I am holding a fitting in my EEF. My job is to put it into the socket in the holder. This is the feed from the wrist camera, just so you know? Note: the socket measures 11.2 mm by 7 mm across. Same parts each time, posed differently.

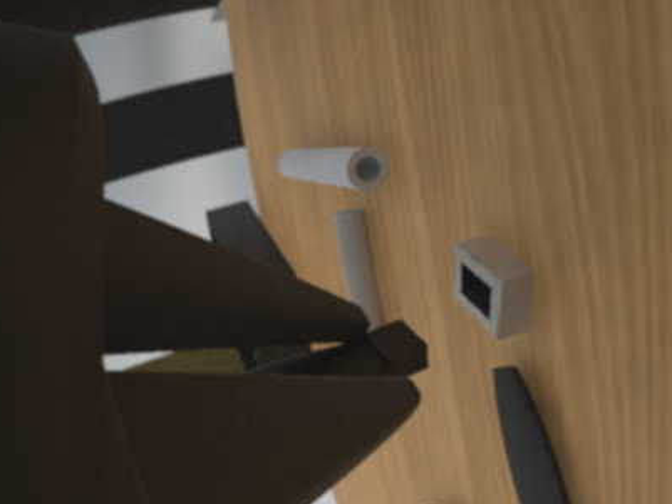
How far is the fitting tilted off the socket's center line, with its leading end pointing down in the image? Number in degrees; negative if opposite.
-4
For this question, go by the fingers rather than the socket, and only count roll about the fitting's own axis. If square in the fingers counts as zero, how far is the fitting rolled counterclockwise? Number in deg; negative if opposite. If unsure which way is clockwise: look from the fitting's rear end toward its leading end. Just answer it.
14
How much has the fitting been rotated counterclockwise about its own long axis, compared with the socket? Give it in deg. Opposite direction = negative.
-1
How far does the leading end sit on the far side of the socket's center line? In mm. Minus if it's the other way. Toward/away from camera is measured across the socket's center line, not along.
-1
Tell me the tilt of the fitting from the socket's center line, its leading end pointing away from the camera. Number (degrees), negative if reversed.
3
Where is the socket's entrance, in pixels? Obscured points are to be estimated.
(475, 290)

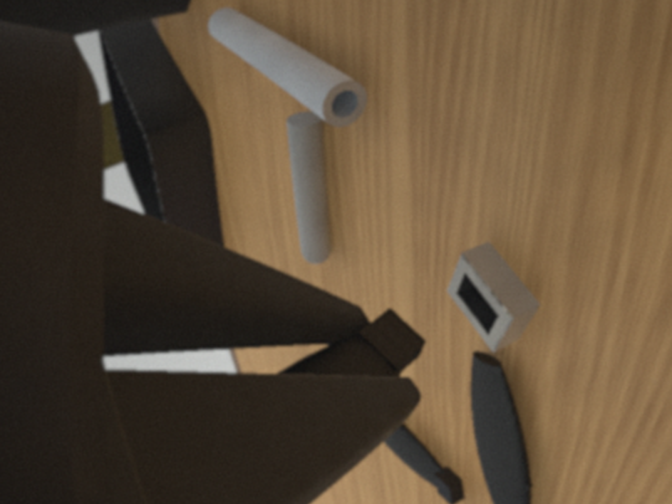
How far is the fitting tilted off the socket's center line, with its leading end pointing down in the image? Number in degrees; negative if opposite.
-12
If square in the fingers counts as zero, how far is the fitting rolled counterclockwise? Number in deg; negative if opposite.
-14
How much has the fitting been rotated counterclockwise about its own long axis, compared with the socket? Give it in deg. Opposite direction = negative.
-2
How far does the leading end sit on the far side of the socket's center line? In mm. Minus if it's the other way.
-1
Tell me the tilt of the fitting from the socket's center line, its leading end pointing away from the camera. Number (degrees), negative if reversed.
6
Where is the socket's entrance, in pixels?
(476, 304)

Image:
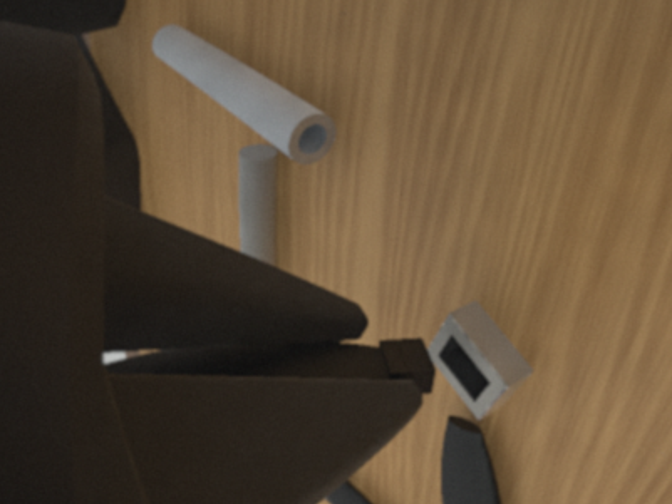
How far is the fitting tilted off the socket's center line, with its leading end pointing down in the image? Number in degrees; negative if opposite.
23
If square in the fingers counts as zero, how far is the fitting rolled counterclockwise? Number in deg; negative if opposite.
11
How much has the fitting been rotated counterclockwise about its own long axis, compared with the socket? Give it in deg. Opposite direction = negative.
22
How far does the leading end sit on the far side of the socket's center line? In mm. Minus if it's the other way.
1
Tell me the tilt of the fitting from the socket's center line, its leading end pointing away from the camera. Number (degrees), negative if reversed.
-15
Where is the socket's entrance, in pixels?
(463, 368)

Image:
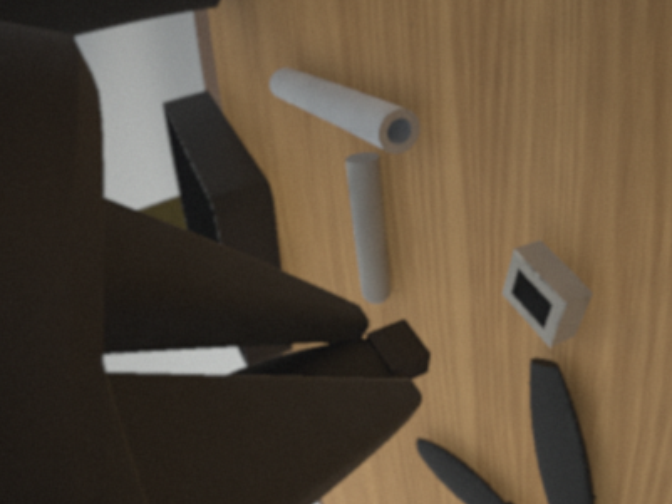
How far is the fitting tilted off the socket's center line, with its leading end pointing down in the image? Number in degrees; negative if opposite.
0
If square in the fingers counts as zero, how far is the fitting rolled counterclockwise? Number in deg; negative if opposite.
0
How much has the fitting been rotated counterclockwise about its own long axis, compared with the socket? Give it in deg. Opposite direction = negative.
0
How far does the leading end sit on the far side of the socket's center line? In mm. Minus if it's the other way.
0
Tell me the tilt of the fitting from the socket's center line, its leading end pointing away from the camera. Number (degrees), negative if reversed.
0
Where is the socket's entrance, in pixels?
(531, 298)

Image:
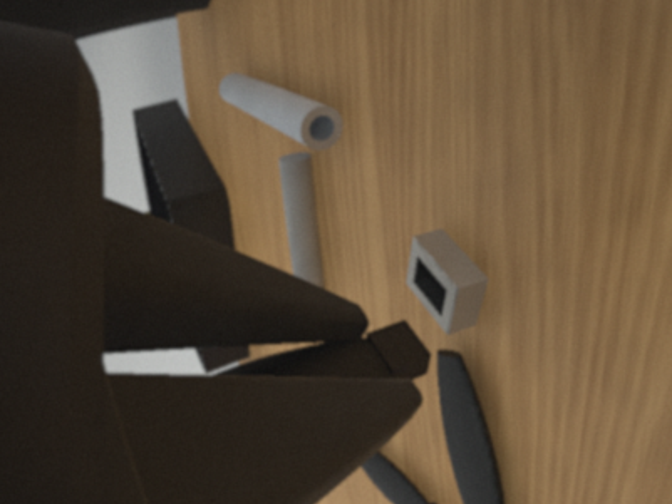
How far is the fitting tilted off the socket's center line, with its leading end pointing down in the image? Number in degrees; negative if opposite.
0
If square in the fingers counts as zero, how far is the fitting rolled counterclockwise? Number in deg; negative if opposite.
0
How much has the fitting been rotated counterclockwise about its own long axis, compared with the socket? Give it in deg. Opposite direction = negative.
-1
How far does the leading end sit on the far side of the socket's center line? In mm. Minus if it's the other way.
-9
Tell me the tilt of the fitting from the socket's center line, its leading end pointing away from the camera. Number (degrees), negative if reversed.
0
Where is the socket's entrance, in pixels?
(429, 286)

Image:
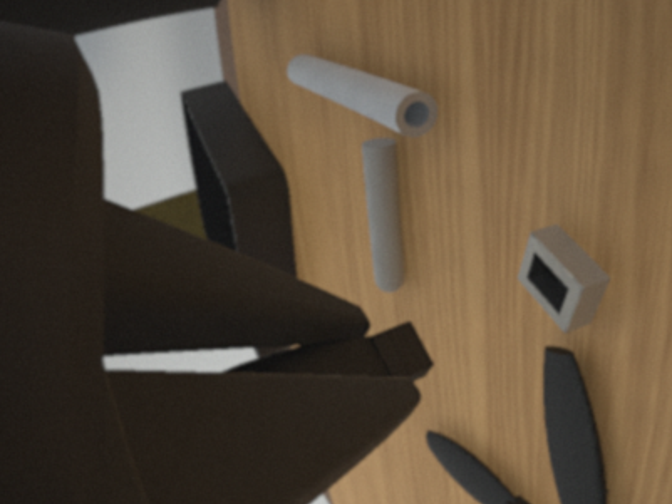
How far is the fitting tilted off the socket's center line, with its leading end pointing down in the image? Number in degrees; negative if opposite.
-2
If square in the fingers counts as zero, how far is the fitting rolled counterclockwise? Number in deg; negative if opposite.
-19
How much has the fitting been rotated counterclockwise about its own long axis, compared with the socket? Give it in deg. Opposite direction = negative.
-19
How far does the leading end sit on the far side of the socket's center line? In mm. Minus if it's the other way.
4
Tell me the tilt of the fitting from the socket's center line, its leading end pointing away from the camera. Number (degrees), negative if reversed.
1
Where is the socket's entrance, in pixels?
(546, 283)

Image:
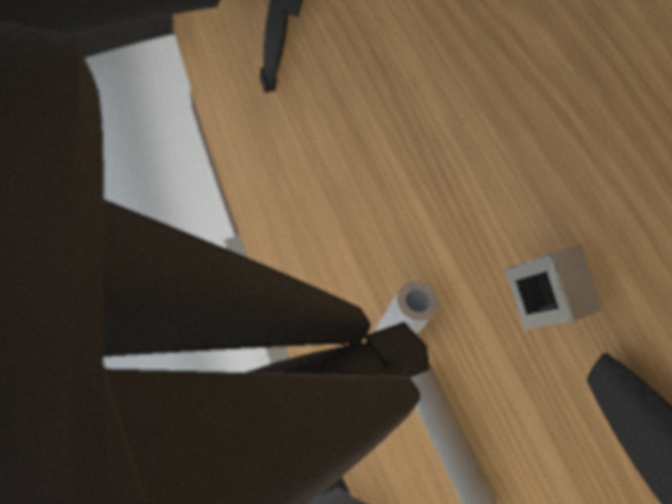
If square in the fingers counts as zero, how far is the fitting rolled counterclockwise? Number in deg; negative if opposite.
17
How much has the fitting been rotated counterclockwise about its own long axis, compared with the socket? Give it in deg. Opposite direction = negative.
-34
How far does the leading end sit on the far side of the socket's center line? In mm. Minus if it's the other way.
6
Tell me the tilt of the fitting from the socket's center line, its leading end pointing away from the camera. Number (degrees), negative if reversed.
-3
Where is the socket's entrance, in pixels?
(536, 293)

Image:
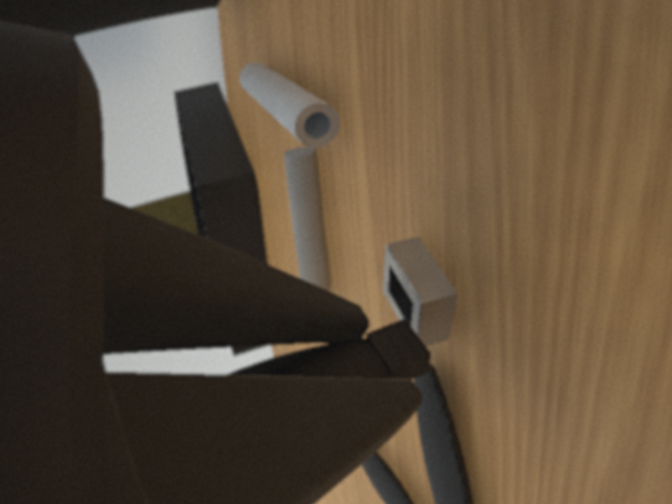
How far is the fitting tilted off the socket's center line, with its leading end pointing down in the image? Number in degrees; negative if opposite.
-5
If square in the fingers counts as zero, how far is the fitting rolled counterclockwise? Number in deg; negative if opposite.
0
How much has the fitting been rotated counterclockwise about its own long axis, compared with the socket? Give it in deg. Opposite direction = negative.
0
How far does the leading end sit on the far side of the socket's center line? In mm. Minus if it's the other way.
-8
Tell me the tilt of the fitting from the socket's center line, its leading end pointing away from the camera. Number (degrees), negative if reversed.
3
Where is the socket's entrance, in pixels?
(400, 296)
